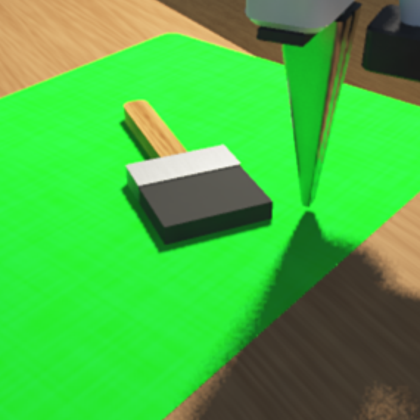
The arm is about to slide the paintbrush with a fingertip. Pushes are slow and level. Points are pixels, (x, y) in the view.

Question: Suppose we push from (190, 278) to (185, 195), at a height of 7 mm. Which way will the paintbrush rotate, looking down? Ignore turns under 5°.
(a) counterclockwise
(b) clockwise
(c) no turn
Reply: c
